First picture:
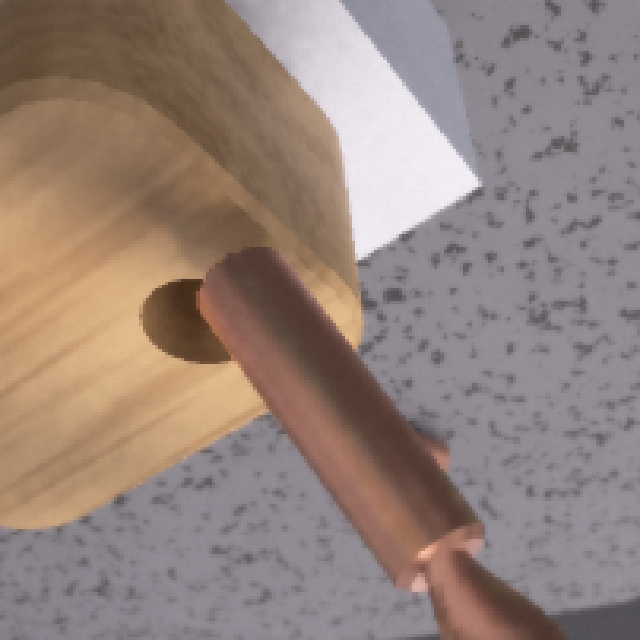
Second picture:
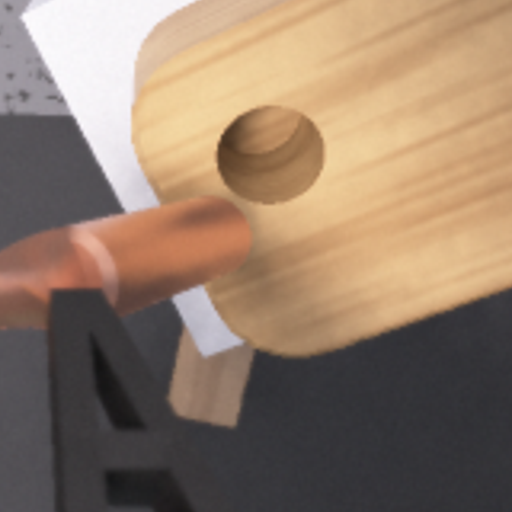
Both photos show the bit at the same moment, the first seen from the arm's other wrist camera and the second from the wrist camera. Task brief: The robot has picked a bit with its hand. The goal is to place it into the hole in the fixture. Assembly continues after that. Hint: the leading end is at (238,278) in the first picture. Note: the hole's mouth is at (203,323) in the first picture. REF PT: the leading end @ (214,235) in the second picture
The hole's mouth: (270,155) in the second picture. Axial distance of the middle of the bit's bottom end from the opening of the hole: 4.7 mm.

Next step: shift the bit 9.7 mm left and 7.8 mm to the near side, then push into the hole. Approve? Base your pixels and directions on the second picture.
No. That move goes the wrong way. Swing the bit's rear end 21.0° right and 20.8° to the far side, pivoting on its leading end. Move the bit 9.7 mm right and 7.8 mm to the near side. Then push it straight in.
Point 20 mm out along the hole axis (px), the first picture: (205,454)
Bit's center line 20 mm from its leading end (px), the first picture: (337,414)
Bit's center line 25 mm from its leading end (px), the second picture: (132,260)
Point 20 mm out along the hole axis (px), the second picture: (289,209)
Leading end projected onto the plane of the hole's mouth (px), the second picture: (212,222)
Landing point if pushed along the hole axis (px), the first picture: (237,249)
